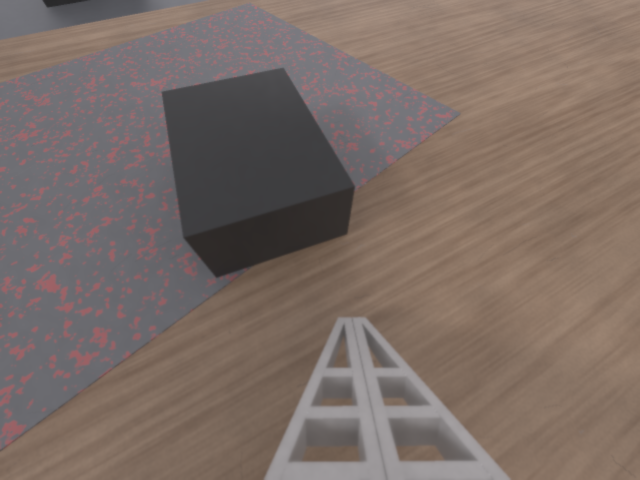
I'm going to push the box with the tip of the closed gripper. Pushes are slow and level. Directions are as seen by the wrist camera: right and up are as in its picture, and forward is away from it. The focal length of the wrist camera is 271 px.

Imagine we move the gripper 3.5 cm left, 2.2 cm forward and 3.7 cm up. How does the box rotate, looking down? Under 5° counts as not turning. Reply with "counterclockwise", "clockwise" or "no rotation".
clockwise

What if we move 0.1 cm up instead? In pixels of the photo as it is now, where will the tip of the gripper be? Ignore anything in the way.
(351, 320)
